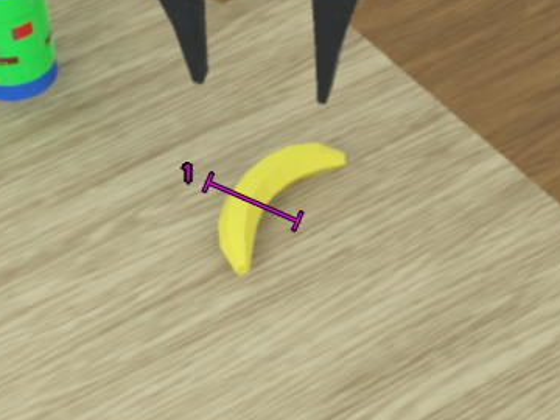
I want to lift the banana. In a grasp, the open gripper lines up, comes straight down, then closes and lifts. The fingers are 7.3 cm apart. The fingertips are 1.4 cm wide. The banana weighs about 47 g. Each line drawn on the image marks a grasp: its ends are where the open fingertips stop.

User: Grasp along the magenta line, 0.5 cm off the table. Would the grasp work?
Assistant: Yes
